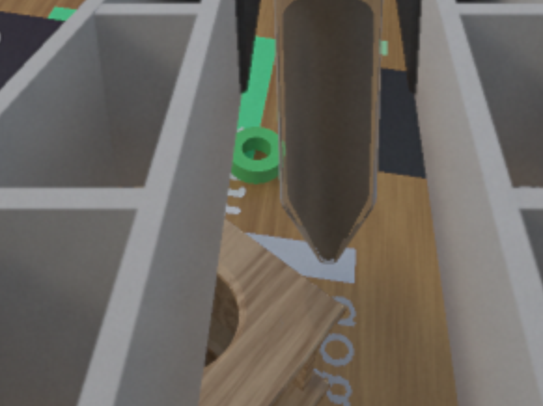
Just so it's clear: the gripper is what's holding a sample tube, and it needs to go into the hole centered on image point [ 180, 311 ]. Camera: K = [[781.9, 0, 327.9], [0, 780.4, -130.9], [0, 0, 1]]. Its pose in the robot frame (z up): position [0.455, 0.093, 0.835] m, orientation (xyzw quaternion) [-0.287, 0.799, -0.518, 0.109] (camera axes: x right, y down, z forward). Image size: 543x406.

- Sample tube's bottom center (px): [328, 254]
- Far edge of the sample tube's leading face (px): [328, 245]
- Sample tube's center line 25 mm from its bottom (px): [328, 155]
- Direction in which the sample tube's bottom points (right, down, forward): [0.00, 0.92, 0.40]
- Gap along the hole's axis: 6.0 mm
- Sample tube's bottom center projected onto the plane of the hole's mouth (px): [324, 275]

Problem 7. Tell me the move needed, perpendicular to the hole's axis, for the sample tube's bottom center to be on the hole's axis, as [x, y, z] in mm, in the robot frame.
[16.2, 23.3, 0.0]

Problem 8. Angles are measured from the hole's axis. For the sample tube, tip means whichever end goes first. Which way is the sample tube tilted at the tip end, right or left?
Right

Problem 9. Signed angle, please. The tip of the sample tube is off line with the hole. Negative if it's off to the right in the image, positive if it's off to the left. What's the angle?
-7°

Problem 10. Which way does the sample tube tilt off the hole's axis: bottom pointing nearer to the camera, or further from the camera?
Nearer

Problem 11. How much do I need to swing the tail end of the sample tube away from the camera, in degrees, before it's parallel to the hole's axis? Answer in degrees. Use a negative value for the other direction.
-3

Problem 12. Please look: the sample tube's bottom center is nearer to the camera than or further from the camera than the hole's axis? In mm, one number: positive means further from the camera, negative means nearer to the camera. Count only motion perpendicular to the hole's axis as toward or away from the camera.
+10.6

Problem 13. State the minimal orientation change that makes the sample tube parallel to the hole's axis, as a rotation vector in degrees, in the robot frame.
[2, -8, 0]

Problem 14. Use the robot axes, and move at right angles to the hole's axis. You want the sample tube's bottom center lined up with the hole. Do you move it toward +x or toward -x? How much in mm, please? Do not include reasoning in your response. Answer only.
16.2 mm +x
